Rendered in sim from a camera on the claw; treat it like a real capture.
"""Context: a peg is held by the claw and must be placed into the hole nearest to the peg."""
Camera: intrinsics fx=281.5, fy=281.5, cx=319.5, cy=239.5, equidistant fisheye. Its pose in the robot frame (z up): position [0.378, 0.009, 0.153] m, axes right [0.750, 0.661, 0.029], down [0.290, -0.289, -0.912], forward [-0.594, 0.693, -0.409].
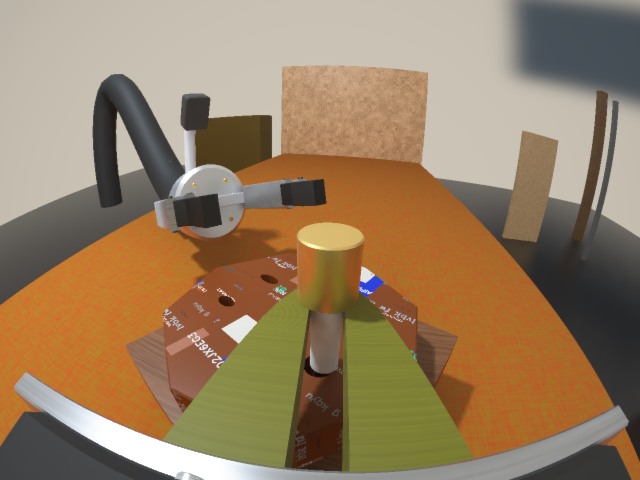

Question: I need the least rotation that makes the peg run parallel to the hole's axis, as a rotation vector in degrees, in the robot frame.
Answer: [0, 0, 0]

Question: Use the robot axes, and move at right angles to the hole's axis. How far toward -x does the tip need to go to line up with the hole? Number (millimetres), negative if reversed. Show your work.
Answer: Move to the right ≈ -1.7 mm, along [0.78, 0.63, 0.00]
Move away from the viewer ≈ 0.1 mm, along [-0.63, 0.78, 0.00]
x: -1.7 × 0.78 + 0.1 × -0.63 = -1.4 mm
Answer: +1.4

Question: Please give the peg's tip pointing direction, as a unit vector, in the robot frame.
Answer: [0.00, 0.00, -1.00]

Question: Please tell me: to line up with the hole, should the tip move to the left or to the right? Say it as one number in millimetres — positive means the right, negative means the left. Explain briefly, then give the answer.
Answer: Tip at (324, 363), hole at (318, 365)
Gap along the axis ≈ 1.3 mm
Pushed straight in, it lands at (323, 365)
Its miss has a component of 4.9 px to the right
Scale that way ≈ 2.81 px/mm
Offset = 4.9 / 2.81 = 1.7 mm
Answer: -1.7

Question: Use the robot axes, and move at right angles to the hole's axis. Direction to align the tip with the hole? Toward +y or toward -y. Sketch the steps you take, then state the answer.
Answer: Move to the right ≈ -1.7 mm, along [0.78, 0.63, 0.00]
Move away from the viewer ≈ 0.1 mm, along [-0.63, 0.78, 0.00]
y: -1.7 × 0.63 + 0.1 × 0.78 = -1.0 mm
Answer: -y

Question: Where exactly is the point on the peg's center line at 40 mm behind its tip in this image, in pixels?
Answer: (329, 265)

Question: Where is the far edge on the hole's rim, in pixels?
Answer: (319, 353)

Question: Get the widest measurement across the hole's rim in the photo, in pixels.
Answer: 32 px

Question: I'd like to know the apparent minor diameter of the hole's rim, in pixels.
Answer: 23 px

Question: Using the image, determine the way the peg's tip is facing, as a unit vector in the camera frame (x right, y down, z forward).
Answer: [-0.03, 0.91, 0.41]

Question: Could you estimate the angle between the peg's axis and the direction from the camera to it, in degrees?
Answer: 41°

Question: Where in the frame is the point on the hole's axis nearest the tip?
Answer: (319, 362)

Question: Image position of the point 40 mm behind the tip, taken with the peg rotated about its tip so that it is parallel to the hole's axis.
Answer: (329, 265)
